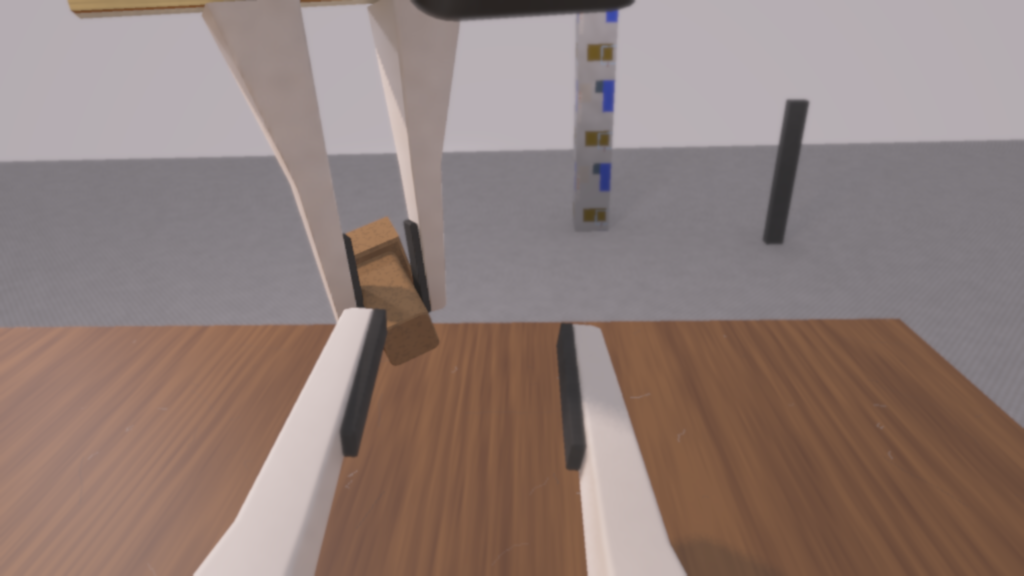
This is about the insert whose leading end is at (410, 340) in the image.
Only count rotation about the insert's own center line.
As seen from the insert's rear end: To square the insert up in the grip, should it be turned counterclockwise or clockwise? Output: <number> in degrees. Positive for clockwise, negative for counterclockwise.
-14.9
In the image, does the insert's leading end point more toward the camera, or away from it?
Toward
